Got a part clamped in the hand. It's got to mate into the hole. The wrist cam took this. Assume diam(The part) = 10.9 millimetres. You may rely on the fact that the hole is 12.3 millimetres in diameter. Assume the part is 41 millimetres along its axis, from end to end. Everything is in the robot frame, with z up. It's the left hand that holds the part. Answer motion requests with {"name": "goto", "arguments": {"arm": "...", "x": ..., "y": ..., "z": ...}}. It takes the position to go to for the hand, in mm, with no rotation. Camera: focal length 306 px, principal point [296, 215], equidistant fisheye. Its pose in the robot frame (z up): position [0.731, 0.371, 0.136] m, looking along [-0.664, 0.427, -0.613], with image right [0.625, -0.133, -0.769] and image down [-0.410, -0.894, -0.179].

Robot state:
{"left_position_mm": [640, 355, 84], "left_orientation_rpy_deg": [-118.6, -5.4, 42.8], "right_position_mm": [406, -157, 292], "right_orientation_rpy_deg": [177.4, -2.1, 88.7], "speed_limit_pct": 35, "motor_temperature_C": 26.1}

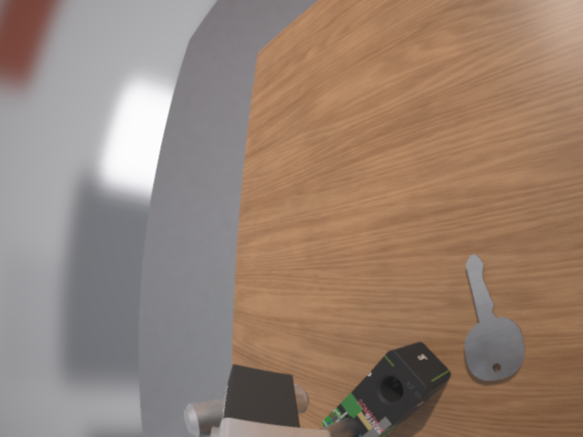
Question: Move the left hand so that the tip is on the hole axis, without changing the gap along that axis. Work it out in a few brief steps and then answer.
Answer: Now at [640, 355, 84]
Move by [7, -7, 0]
x: 640 + 7 = 647
y: 355 - 7 = 348
z: 84 + 0 = 84
Answer: {"name": "goto", "arguments": {"arm": "left", "x": 647, "y": 348, "z": 84}}
